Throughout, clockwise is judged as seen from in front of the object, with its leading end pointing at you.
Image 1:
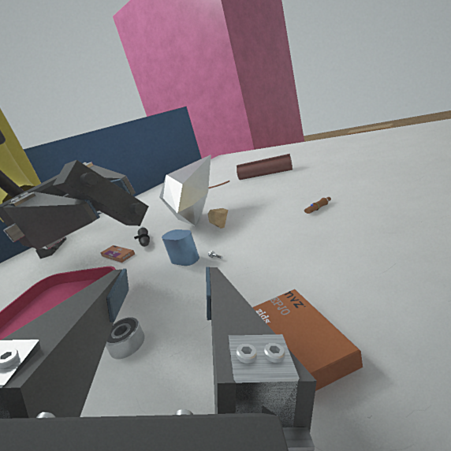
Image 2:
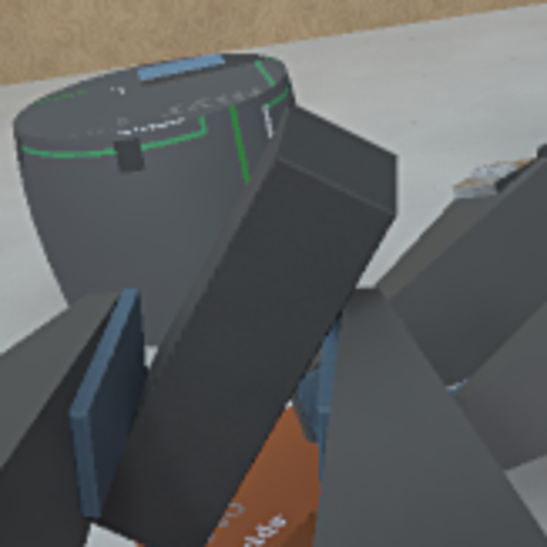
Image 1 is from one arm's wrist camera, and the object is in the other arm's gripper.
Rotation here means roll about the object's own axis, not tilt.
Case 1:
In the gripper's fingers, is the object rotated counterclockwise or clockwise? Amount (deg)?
29° counterclockwise
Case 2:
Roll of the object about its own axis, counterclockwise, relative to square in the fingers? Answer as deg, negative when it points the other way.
29
